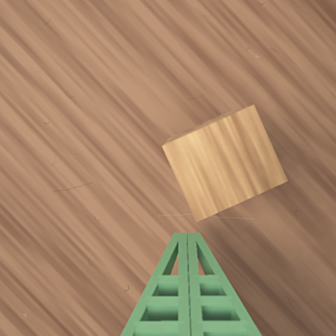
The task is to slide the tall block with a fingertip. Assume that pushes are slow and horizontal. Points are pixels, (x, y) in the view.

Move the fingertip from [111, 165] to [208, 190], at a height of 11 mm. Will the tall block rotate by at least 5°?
Yes.
